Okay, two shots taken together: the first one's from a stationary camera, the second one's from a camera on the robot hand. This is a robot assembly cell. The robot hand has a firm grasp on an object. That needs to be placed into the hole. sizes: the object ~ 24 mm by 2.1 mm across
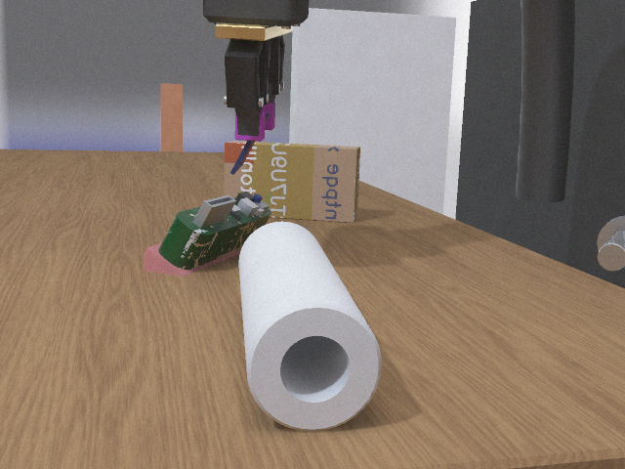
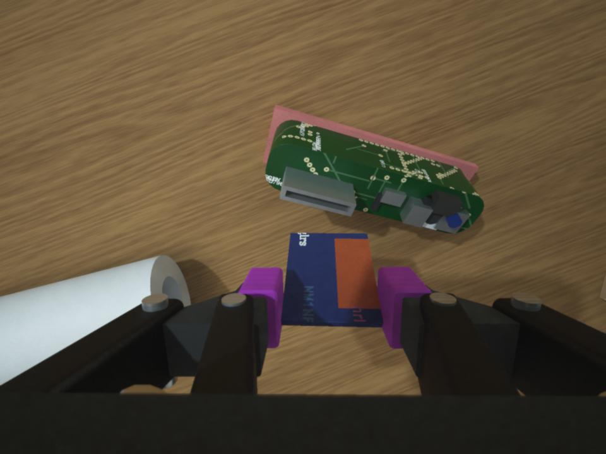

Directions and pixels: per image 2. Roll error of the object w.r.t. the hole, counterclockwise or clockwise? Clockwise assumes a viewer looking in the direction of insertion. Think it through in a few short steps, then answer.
Across its leading end, its midline runs from (290, 234) to (366, 235)
Matched to the hole, that would run from (291, 226) to (363, 243)
So it's rolled about 17° counterclockwise
=> counterclockwise
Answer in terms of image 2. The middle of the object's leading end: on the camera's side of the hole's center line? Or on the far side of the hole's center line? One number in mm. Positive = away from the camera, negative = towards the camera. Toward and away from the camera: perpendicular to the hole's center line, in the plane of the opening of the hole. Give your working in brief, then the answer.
Image 2: leading end at (328, 235), hole at (318, 201)
Image 1: leading end at (236, 168), hole at (220, 201)
Let g be the gap along the axis, d the offset away from image 2's camera, and s the offset to the right in image 2
s ≈ 3.3 mm
In image 2 it looks 10.7 mm out along the axis: 0.58 g + 0.82 d - 0.02 s = 10.7
In image 1 it looks 19.6 mm out along the axis: 0.93 g - 0.02 d + 0.36 s = 19.6
Solving: g = 19.8 mm, d = -0.9 mm
=> -0.9
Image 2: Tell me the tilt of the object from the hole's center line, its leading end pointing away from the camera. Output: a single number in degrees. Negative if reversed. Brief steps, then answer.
If it were straight, the object would be seen about 42° from end-on
It's seen about 41° from end-on
Its rear end leans 42 - 41 = 1° towards the camera, so its leading end points away from the camera
=> 1
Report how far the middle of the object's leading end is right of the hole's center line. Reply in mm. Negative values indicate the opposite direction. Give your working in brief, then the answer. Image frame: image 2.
Leading end at (328, 235), hole at (318, 201)
Gap along the axis ≈ 19.7 mm
Pushed straight in, it lands at (327, 199)
Its miss has a component of 9.1 px right
Scale that way ≈ 2.73 px/mm
Offset = 9.1 / 2.73 = 3.3 mm
=> 3.3
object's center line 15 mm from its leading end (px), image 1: (249, 145)
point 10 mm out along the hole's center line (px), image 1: (228, 185)
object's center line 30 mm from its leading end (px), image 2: (331, 317)
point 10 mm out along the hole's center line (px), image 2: (318, 218)
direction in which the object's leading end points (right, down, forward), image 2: [0.04, -0.64, 0.77]
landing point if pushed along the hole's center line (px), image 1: (220, 198)
